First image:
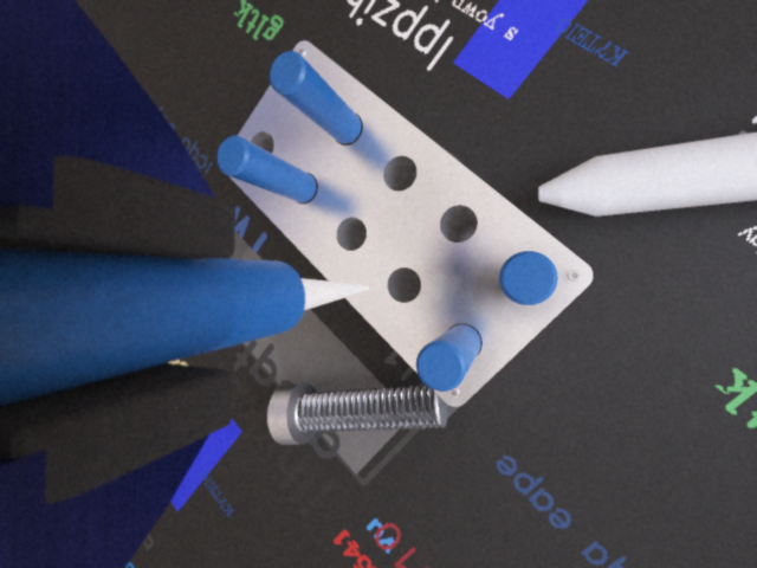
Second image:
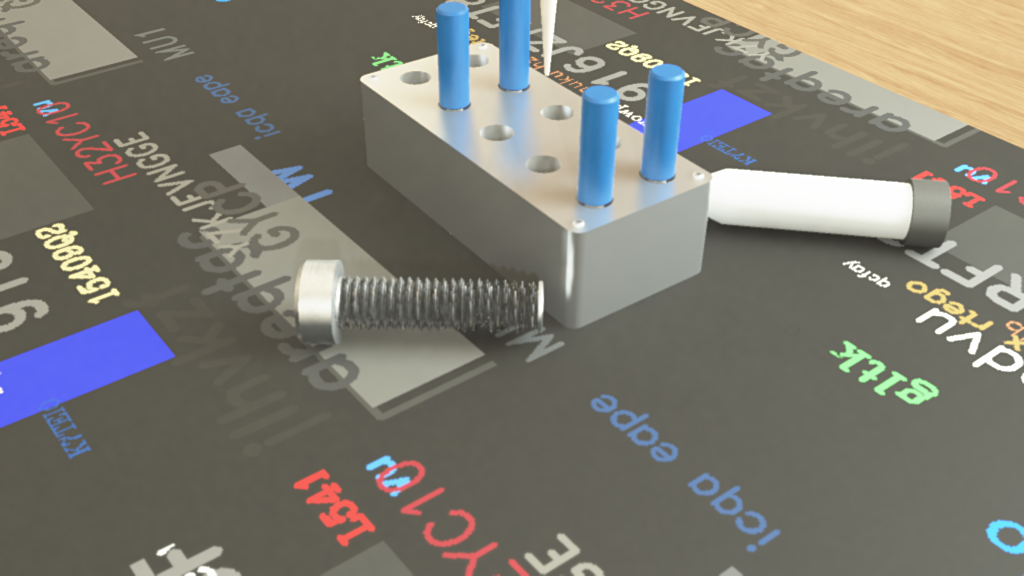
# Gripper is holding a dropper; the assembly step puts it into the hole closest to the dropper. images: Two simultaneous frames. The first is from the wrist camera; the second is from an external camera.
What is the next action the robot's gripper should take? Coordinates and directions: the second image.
It's lined up and straight, so guide it straight in.

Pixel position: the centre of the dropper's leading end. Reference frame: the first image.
(367, 287)

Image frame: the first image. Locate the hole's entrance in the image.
(403, 285)

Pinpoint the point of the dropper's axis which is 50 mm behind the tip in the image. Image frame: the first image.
(248, 300)

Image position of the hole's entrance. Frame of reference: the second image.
(543, 164)

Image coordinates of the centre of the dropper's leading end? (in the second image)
(546, 74)

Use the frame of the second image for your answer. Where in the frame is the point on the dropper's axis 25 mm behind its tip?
(548, 11)

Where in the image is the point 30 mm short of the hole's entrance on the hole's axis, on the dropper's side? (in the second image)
(545, 94)

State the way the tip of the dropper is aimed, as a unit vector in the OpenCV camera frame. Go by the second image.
[0.00, 0.79, 0.62]

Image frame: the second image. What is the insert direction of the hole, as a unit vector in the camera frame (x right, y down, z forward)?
[-0.01, 0.81, 0.59]

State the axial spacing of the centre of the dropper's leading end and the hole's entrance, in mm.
38.5 mm

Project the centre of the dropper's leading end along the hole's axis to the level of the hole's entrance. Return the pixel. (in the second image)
(544, 165)

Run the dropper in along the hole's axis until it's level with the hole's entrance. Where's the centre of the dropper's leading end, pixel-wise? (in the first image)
(404, 287)

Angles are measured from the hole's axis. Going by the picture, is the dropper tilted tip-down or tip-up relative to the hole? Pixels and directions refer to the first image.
tip-up

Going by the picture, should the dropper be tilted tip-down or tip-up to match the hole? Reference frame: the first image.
tip-down
